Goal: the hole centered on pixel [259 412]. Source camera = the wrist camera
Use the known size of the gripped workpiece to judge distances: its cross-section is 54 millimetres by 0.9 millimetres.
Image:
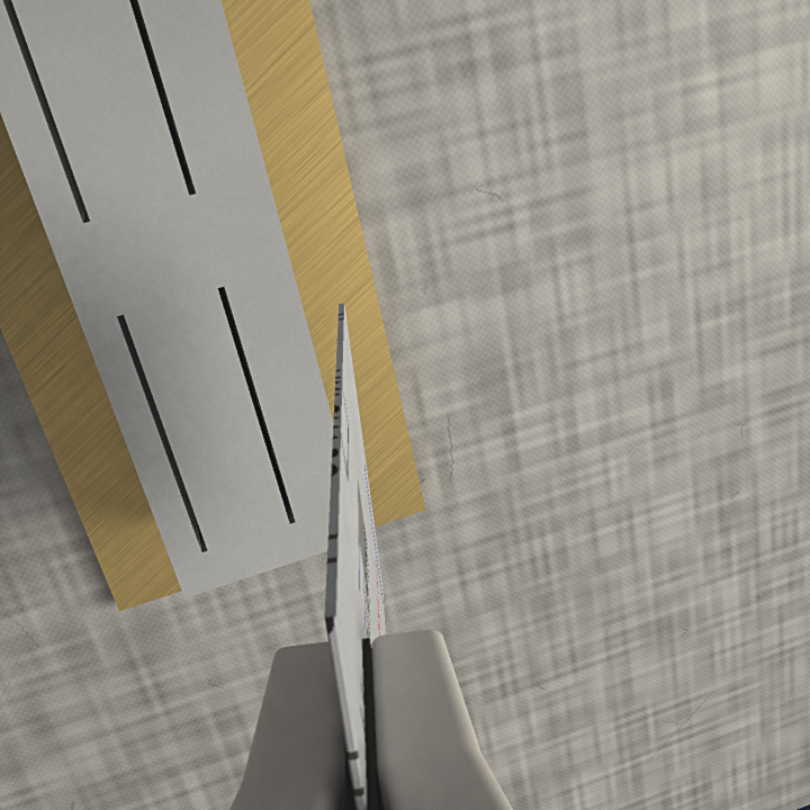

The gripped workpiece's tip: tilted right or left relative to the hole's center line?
Right
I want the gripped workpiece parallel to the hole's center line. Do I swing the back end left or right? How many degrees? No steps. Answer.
Right, 12°
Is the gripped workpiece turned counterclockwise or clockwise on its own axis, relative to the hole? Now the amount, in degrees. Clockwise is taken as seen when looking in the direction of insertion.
Clockwise, 6°
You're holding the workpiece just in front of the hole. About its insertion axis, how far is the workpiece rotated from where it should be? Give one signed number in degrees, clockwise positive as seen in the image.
+6°
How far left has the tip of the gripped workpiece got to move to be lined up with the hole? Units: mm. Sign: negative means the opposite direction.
+14.4
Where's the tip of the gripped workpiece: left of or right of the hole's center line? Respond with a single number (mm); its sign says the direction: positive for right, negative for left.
+14.4
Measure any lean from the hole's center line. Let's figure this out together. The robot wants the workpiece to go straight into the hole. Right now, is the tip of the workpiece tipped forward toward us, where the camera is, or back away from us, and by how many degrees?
Back away from us, 5 degrees.
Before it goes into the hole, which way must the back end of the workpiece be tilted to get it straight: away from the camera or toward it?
The back end must be tilted 5° away from the camera.
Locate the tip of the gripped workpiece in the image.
[362, 454]
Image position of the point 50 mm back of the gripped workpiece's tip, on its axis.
[366, 628]
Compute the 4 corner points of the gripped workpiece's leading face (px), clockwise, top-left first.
[339, 311], [345, 311], [382, 580], [377, 581]
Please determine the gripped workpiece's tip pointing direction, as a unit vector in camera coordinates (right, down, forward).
[-0.05, -0.38, 0.92]
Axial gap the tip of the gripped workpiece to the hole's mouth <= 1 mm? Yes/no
No
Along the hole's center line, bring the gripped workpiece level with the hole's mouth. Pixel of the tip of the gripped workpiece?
[323, 382]
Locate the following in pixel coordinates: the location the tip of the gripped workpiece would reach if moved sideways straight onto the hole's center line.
[285, 491]
